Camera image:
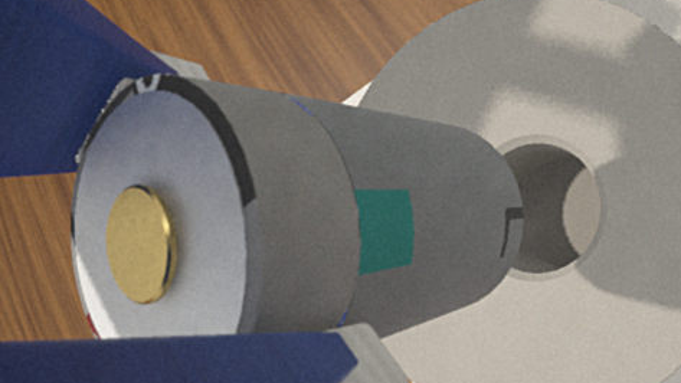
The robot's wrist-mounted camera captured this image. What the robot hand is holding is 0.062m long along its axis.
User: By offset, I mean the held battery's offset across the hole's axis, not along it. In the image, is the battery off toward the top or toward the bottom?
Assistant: Bottom

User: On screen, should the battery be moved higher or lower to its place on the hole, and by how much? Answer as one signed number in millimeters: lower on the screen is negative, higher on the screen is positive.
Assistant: +4.1 mm

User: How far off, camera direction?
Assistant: 1.6 mm too far from the camera.

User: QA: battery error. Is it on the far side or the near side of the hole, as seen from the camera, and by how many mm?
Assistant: Far side, 1.6 mm

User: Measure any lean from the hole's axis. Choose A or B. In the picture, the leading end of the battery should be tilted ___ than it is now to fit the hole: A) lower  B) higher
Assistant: A

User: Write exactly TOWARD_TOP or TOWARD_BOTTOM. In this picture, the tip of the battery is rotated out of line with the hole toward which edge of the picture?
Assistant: TOWARD_TOP

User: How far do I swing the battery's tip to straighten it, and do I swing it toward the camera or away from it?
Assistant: 2.3°, away from the camera

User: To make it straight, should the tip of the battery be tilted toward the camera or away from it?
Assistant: The tip should be tilted 2.3° away from the camera.

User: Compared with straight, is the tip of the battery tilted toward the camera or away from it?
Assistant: The tip is tilted 2.3° toward the camera.
